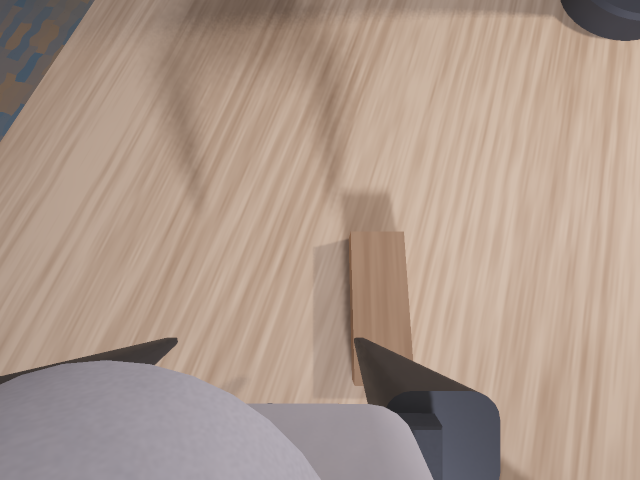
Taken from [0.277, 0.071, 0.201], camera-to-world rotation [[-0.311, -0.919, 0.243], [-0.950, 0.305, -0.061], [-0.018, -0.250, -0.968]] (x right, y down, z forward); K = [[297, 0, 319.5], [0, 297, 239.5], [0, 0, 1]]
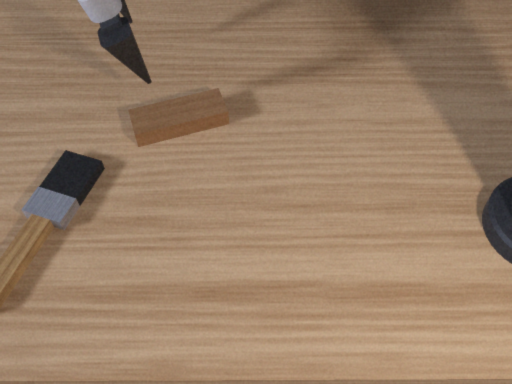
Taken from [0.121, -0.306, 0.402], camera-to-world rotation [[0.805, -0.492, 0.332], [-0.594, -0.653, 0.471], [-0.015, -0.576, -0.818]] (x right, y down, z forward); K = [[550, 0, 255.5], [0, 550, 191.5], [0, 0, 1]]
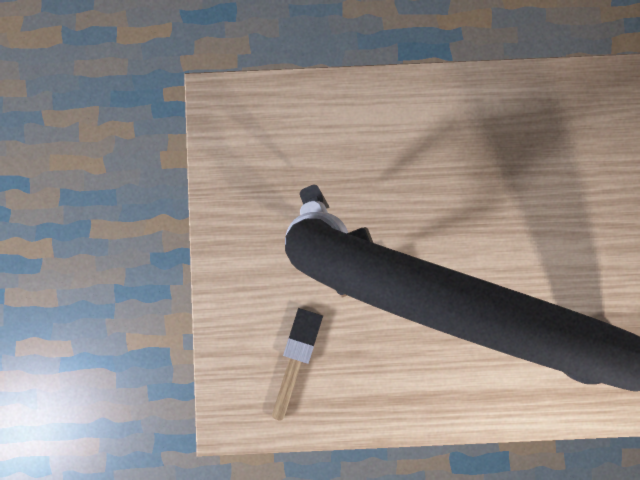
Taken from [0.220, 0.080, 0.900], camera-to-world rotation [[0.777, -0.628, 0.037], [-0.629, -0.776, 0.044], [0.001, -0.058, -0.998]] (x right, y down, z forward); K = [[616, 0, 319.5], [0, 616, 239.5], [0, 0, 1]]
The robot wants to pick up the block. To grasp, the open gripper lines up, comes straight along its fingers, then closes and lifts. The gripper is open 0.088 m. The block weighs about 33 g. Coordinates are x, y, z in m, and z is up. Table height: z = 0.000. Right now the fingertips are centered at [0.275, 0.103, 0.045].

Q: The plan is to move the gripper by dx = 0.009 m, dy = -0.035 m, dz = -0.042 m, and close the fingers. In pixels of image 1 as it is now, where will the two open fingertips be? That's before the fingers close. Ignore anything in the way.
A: [258, 305] and [394, 305]

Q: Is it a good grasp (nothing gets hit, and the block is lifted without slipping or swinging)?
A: No.

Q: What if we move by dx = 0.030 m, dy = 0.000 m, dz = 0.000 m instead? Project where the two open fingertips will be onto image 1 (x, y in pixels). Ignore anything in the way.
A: [166, 283] and [334, 282]

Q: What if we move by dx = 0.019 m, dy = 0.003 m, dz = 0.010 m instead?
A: [155, 304] and [337, 304]

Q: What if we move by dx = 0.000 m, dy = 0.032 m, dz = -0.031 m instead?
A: [150, 354] and [298, 354]

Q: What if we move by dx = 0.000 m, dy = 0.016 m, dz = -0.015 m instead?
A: [162, 348] and [323, 348]
